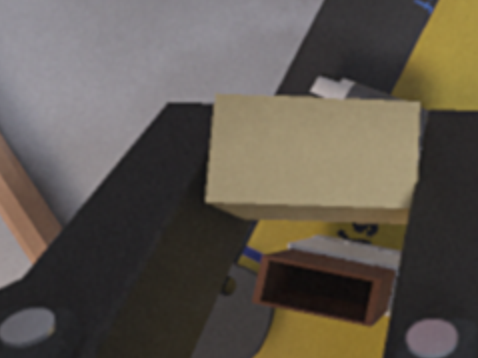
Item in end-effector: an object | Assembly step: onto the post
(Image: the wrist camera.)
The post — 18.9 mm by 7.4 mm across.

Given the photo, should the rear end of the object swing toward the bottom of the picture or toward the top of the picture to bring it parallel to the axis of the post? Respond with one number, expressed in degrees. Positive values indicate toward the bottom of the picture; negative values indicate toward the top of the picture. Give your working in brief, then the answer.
Leading end at (333, 177)
20 mm back along its center line: (320, 158)
If it were straight, that would be at (303, 174)
The difference has a component of 16.6 px toward the top of the picture
At about 7.91 px/mm, that's 16.6 / 7.91 = 2.1 mm
Its rear end leans asin(2.1 / 20) = 6° that way, so its leading end points toward the bottom of the picture
Answer: 6
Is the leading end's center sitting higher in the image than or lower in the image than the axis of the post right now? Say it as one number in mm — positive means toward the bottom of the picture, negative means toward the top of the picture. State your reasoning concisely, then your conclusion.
Leading end at (333, 177), post at (316, 291)
Gap along the axis ≈ 7.1 mm
Pushed straight on, it lands at (342, 178)
Its miss has a component of 112.8 px toward the top of the picture
Scale that way ≈ 6.5 px/mm
Offset = 112.8 / 6.5 = 17.4 mm
Answer: -17.4
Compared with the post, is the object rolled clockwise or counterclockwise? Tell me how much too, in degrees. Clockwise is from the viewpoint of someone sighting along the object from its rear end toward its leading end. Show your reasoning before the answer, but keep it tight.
Across its leading end, its midline runs from (248, 174) to (416, 180)
Matched to the post, that would run from (251, 160) to (414, 194)
So it's rolled about 10° counterclockwise
Answer: Counterclockwise, 10°
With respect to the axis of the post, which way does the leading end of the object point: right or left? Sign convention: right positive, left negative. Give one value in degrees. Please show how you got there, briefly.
Leading end at (333, 177)
20 mm back along its center line: (320, 158)
If it were straight, that would be at (303, 174)
The difference has a component of 16.1 px right
At about 7.9 px/mm, that's 16.1 / 7.9 = 2.0 mm
Its rear end leans asin(2.0 / 20) = 6° that way, so its leading end points left
Answer: -6
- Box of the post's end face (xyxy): [251, 255, 381, 327]
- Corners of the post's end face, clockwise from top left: (262, 255), (381, 279), (371, 327), (251, 302)
